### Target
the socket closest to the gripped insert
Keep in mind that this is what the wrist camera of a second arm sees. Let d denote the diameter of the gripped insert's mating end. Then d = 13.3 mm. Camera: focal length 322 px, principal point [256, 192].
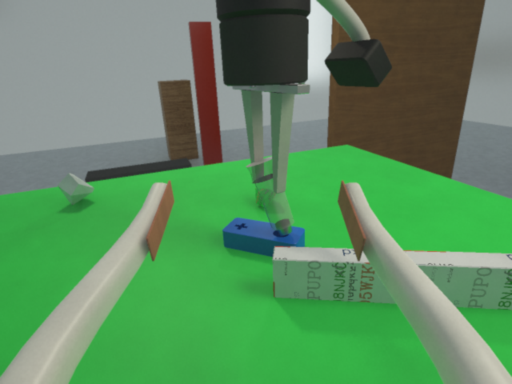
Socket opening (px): [281, 233]
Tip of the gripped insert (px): [285, 232]
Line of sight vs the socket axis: 61°
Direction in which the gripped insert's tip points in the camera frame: [0.33, 0.92, 0.20]
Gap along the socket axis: 2.2 mm
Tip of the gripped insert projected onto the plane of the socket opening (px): [285, 234]
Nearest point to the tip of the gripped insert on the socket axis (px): [281, 231]
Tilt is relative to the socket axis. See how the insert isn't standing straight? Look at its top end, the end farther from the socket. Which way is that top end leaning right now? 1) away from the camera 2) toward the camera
1
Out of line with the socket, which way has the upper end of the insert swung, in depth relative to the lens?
Away from the lens
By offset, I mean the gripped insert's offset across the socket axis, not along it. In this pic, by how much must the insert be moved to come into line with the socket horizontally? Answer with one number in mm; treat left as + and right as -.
+4.2 mm
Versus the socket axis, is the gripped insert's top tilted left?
Yes
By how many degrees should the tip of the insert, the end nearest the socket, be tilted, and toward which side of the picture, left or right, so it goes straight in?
18° to the left
